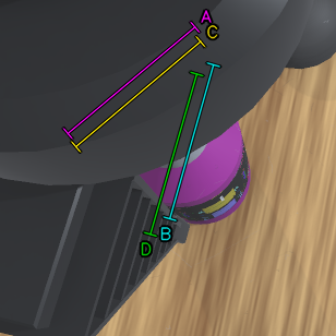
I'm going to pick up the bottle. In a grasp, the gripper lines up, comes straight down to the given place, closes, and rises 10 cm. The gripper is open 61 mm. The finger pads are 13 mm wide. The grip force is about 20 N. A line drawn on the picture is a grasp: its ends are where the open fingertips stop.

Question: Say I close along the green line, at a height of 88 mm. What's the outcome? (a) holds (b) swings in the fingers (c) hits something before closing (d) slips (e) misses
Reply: a
